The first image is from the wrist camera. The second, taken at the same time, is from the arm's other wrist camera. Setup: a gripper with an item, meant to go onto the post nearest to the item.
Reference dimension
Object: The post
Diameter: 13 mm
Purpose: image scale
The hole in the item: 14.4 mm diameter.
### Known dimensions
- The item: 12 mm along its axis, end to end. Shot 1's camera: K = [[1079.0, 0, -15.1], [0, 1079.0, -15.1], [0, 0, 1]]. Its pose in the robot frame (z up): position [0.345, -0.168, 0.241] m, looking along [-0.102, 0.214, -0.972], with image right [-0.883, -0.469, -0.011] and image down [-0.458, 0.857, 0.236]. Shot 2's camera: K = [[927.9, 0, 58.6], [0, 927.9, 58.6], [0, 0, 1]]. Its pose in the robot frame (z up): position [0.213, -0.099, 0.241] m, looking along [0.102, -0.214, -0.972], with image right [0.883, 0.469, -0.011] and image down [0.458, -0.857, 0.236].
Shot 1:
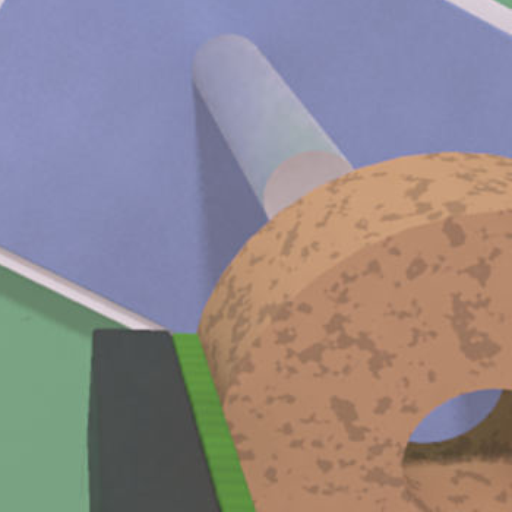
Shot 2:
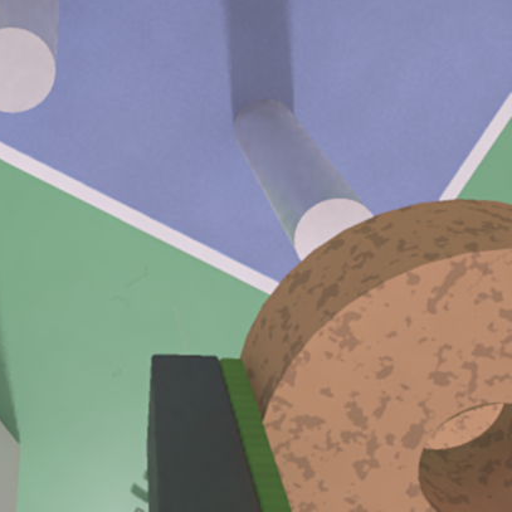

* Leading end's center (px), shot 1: (430, 377)
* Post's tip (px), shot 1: (312, 196)
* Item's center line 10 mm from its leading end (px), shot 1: (474, 444)
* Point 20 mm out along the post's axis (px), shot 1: (361, 270)
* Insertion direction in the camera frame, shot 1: [0.01, -0.24, 0.97]
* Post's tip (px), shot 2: (336, 237)
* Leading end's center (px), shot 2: (441, 393)
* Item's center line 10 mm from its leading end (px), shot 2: (480, 450)
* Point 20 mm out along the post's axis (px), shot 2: (378, 300)
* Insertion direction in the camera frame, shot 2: [0.01, -0.24, 0.97]
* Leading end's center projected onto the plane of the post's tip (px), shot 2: (338, 237)
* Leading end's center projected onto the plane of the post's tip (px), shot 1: (310, 196)
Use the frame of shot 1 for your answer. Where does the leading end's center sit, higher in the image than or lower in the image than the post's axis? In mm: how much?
0.0 mm
